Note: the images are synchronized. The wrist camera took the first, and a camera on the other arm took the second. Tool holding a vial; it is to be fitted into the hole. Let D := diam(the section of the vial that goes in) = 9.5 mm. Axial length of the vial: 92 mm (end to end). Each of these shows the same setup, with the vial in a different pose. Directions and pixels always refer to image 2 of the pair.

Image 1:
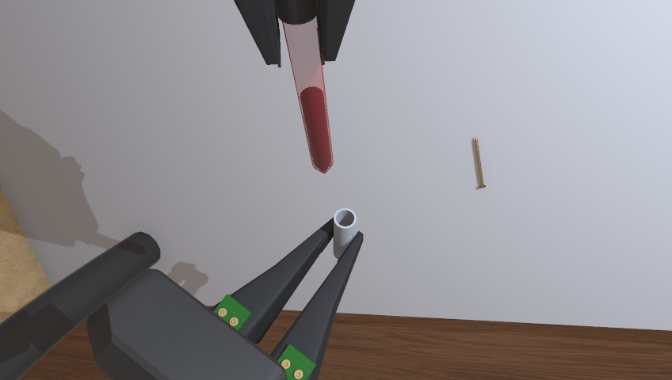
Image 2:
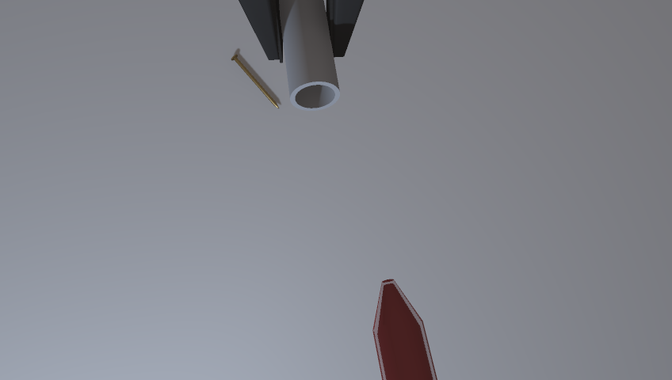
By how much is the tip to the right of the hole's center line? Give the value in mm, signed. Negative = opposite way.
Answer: +9.1

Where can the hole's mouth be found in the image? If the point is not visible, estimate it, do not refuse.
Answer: (315,97)

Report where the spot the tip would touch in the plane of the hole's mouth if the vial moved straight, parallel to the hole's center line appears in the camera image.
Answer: (349,75)

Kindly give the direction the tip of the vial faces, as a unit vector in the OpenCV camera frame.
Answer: [-0.16, -0.89, 0.43]

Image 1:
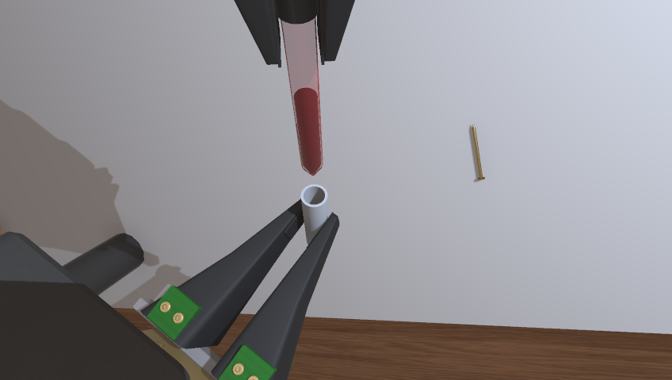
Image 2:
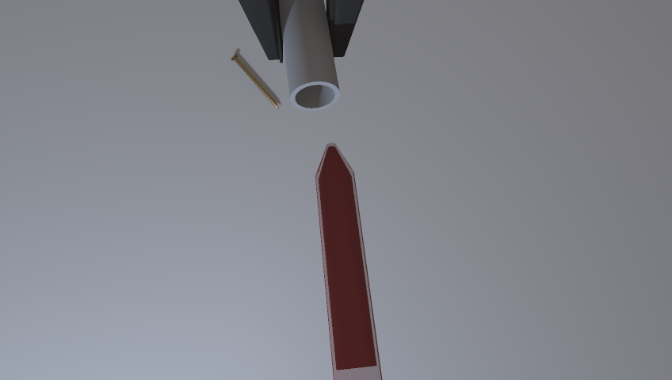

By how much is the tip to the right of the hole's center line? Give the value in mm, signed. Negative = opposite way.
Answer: +2.2

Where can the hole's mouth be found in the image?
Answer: (315,97)

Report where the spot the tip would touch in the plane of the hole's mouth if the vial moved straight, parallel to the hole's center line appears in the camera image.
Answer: (324,103)

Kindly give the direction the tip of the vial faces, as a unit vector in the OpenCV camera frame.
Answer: [-0.10, -0.91, 0.41]

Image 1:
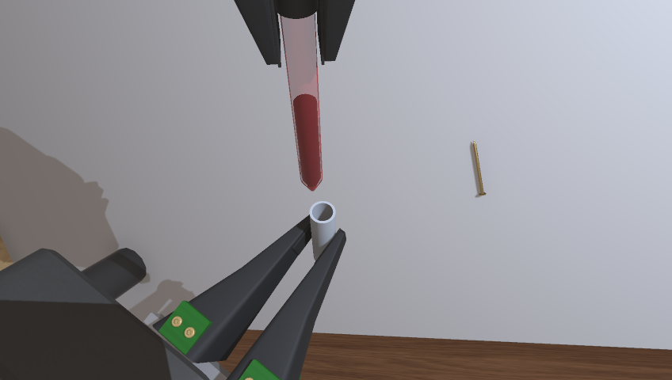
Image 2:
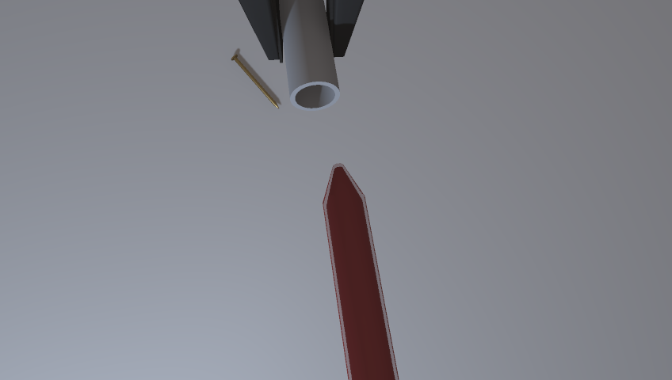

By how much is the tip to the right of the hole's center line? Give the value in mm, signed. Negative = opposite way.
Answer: +2.9

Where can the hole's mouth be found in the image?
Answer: (315,97)

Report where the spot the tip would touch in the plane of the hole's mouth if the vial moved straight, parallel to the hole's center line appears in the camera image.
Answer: (325,88)

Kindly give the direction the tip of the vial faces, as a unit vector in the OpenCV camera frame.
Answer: [-0.15, -0.92, 0.35]
